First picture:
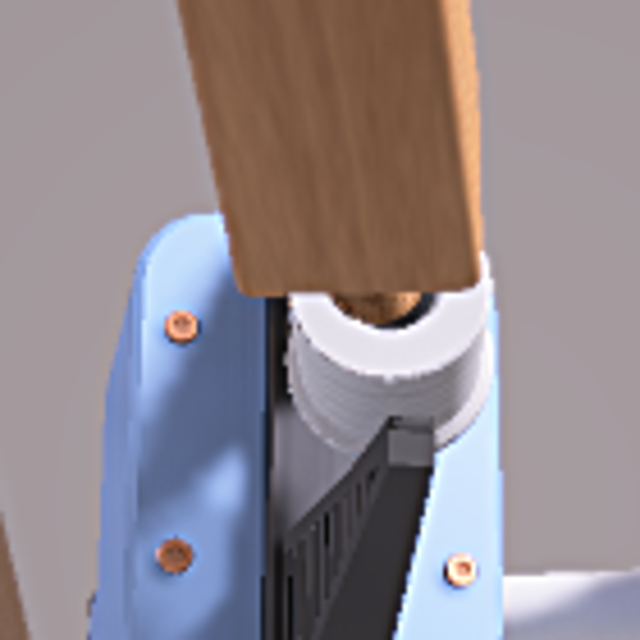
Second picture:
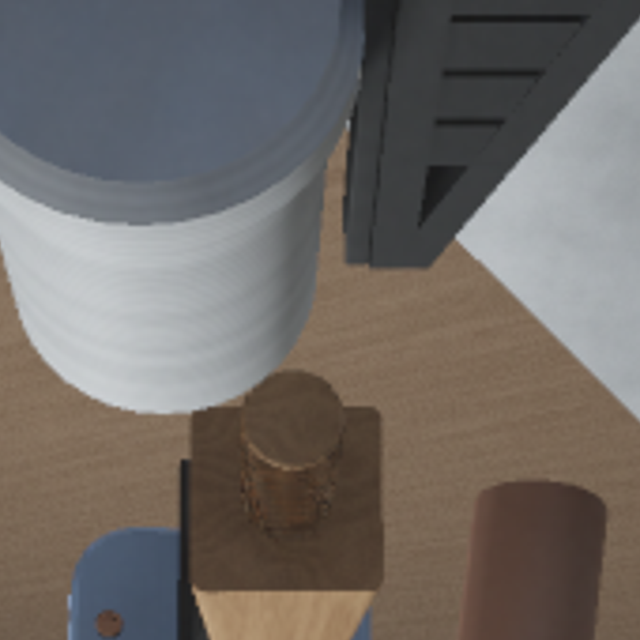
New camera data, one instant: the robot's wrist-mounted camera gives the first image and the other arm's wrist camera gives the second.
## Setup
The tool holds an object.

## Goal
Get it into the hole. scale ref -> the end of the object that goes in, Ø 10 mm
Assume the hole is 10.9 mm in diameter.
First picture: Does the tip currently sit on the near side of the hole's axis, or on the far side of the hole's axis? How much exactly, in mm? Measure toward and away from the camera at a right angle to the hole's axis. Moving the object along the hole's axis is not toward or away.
near side, 10.5 mm
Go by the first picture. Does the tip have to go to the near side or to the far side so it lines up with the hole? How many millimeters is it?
far side, 10.5 mm
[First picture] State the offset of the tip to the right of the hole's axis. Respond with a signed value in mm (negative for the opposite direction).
-1.5
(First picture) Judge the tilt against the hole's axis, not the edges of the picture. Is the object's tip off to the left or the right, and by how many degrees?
The right, 3°
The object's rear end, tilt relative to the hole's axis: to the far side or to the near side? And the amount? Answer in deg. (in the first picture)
0°
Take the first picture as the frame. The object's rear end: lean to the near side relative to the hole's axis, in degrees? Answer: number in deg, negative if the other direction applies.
0
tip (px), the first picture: (374, 278)
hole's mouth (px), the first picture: (389, 283)
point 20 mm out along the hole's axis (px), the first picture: (387, 205)
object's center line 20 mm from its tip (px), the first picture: (359, 186)
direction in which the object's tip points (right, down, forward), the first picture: [0.04, 0.27, 0.96]
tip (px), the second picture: (292, 416)
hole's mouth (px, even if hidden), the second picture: (165, 274)
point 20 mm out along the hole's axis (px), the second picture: (176, 399)
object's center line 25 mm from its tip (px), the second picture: (285, 510)
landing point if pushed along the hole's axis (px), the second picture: (304, 258)
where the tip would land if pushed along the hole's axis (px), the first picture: (377, 372)
